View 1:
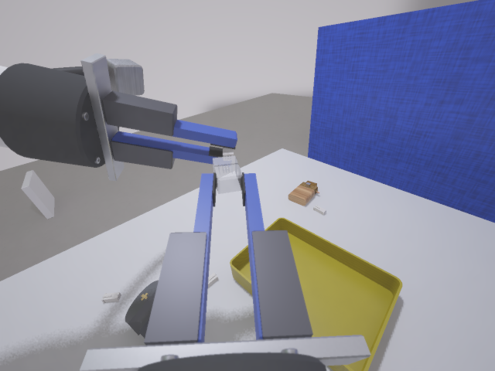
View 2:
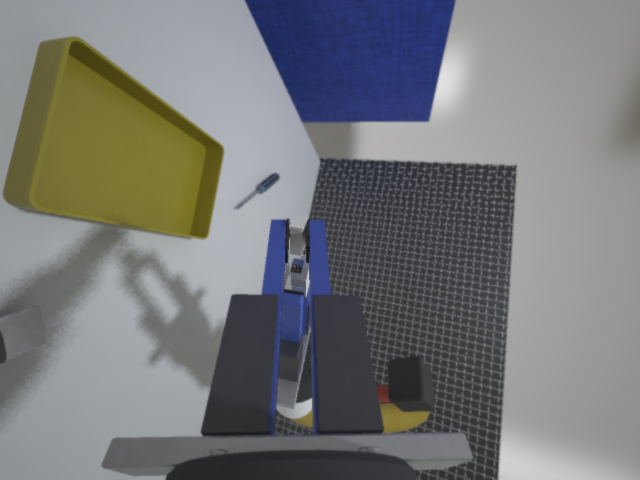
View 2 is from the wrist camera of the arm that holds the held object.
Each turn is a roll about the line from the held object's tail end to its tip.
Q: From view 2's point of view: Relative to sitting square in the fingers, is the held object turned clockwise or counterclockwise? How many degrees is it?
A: 15° clockwise
